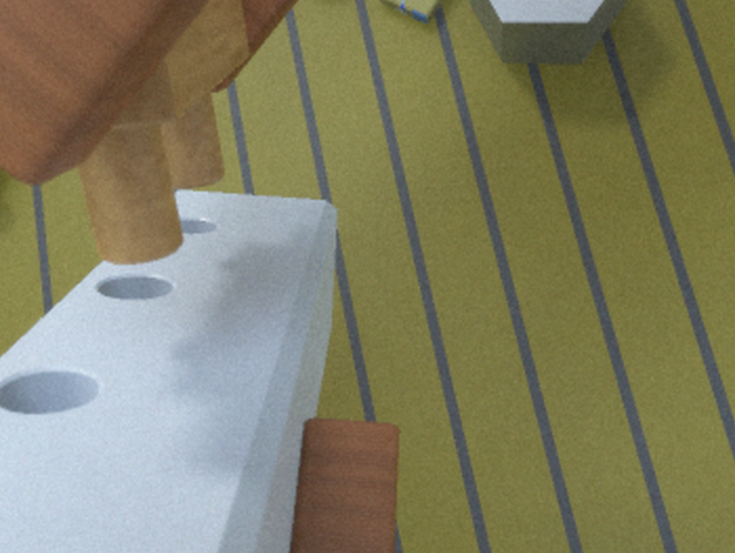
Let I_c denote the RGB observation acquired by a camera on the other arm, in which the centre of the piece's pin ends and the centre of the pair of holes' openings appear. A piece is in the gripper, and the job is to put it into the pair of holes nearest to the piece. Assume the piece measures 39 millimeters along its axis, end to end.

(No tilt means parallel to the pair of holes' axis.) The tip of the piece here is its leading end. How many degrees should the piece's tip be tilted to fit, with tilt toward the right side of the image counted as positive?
-10°
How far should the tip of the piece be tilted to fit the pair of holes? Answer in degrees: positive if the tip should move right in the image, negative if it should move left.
-10°
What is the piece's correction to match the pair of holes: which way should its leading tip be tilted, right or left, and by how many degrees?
Left, 10 degrees
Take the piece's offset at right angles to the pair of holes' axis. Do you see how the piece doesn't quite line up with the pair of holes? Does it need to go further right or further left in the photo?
It needs to go further left.
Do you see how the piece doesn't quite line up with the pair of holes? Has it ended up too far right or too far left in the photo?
It's ended up too far right.
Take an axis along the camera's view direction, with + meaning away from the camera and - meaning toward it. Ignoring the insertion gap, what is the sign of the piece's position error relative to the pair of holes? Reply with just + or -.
-
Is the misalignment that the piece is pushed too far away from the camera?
No
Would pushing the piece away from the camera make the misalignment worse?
No
